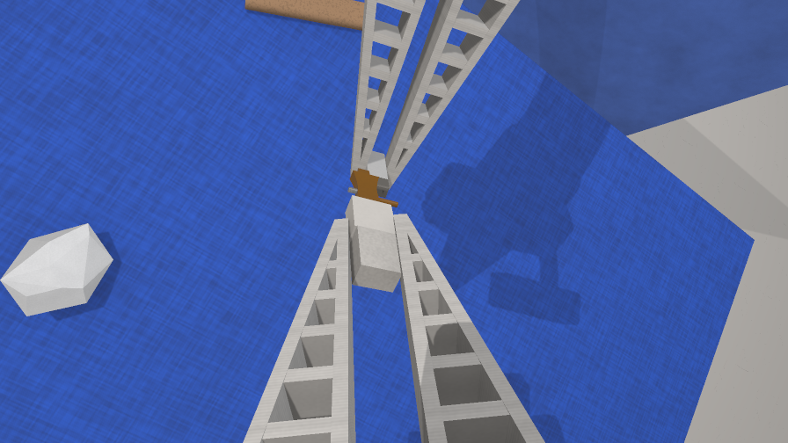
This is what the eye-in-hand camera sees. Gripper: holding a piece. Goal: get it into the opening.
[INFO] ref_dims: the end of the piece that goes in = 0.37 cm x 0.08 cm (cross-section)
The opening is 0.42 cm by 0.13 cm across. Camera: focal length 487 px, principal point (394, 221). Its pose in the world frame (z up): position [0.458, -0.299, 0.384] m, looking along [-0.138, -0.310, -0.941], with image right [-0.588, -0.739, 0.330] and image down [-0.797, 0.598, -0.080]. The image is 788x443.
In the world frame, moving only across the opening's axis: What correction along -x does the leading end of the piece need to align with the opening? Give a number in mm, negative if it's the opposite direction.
9.2
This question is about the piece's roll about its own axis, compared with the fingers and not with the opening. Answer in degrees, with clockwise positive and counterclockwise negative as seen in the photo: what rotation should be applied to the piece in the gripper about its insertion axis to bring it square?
-23°
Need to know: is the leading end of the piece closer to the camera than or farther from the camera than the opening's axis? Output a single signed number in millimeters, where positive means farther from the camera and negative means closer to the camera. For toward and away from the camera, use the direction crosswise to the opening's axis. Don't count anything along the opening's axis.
-9.5
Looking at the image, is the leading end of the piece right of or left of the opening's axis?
Left
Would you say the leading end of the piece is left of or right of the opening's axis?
Left
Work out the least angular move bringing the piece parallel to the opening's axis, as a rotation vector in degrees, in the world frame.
[0, 2, -2]
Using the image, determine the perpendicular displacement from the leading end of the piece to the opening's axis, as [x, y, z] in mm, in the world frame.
[-9.2, -0.5, -4.5]
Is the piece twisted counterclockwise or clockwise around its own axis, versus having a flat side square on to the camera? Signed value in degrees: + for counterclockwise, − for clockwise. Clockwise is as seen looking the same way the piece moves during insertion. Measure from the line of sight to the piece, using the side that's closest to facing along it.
-25
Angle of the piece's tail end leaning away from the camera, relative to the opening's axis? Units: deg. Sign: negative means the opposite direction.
2
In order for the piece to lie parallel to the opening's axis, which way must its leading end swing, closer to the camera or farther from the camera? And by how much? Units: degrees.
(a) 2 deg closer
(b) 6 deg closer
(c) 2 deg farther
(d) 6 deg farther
c
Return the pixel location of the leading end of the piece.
(363, 170)
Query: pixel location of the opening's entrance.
(377, 190)
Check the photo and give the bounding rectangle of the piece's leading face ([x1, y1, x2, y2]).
[357, 167, 369, 172]
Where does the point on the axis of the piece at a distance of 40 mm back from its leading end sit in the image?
(374, 254)
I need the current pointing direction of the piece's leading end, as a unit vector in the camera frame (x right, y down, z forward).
[-0.12, -0.61, 0.79]
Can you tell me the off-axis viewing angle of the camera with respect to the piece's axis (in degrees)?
32 deg
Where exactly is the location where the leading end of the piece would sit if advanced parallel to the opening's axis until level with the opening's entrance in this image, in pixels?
(363, 166)
